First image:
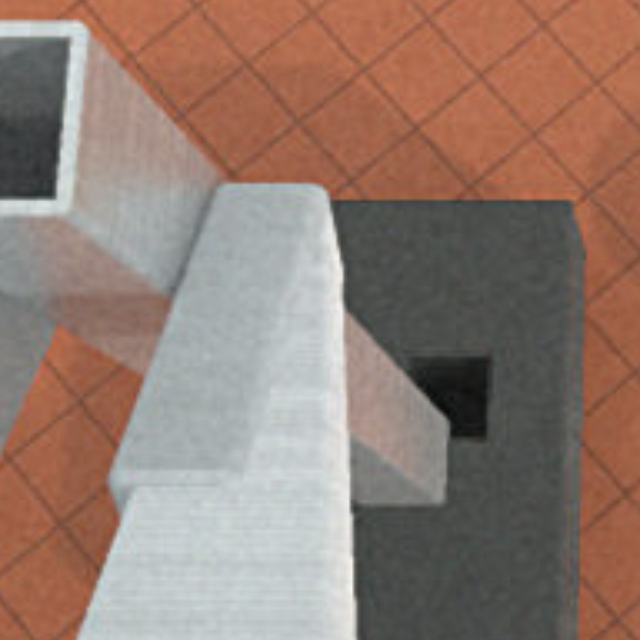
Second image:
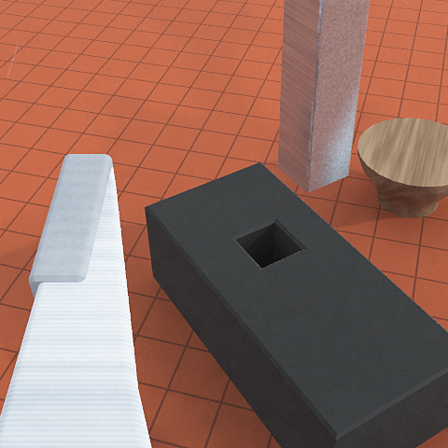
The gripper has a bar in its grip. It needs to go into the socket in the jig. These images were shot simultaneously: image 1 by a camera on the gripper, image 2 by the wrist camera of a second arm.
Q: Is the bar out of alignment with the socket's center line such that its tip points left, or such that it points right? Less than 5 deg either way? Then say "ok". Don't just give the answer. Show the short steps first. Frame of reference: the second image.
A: Tip at (312, 170)
30 mm back along its center line: (324, 21)
If it were straight, that would be at (324, 21)
The difference has a component of 0.0 px right
At about 6.24 px/mm, that's 0.0 / 6.24 = 0.0 mm
Its rear end leans asin(0.0 / 30) = 0° that way
Answer: ok

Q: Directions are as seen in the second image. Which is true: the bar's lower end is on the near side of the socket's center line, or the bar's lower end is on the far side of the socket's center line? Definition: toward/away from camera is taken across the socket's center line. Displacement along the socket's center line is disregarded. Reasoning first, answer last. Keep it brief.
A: The second image: tip at (312, 170), socket at (268, 242)
The first image: tip at (402, 461), socket at (445, 396)
Let g be the gap along the axis, d the offset away from the second image's camera, and s the offset to the right in the second image
s ≈ 8.3 mm
In the second image it looks 14.0 mm out along the axis: 0.73 g + 0.68 d - 0.02 s = 14.0
In the first image it looks -8.3 mm across the axis (right is positive): 0.98 d + 0.19 s = -8.3
Solving: g = 28.8 mm, d = -10.1 mm
Answer: Near side

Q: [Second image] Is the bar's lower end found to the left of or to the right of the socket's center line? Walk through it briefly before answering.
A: Tip at (312, 170), socket at (268, 242)
Gap along the axis ≈ 28.9 mm
Pushed straight in, it lands at (304, 276)
Its miss has a component of 37.4 px right
Scale that way ≈ 4.51 px/mm
Offset = 37.4 / 4.51 = 8.3 mm
Answer: Right
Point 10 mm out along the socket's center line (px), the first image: (432, 381)
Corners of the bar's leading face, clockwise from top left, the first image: (360, 417), (448, 417), (444, 505), (355, 505)
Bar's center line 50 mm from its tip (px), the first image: (288, 368)
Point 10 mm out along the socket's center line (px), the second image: (269, 209)
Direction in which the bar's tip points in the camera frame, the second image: [0.01, 0.76, 0.65]
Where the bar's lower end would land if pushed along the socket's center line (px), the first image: (444, 495)
